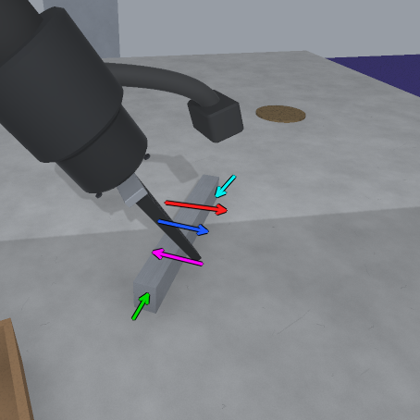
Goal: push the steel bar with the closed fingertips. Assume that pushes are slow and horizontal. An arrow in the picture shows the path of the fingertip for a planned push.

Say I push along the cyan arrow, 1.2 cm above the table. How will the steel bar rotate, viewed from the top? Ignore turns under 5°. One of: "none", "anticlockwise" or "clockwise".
none
